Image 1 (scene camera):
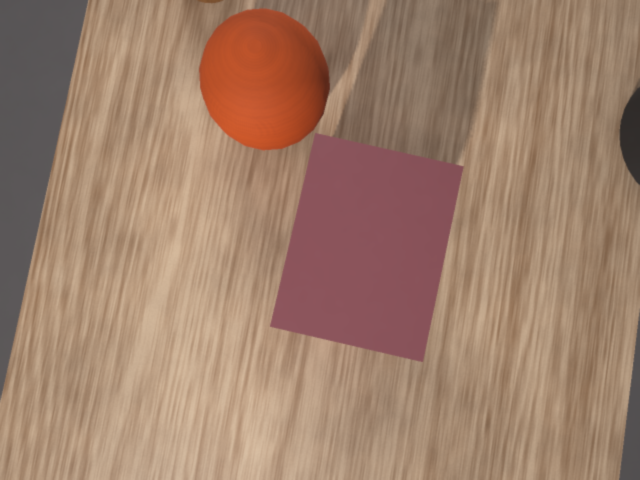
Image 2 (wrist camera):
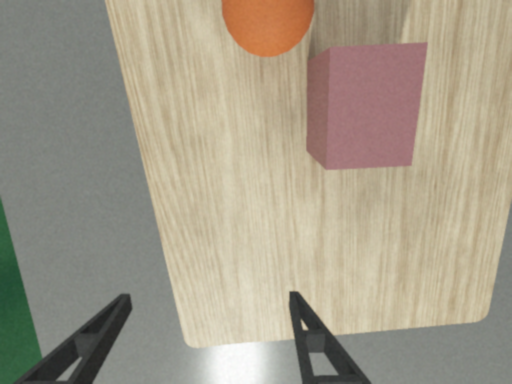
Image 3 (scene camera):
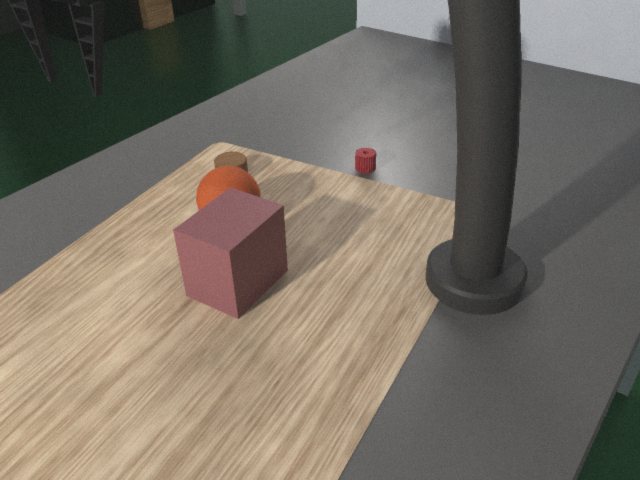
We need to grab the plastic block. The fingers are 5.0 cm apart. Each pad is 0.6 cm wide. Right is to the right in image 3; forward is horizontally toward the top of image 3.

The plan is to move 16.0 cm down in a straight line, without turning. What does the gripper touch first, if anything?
Nothing
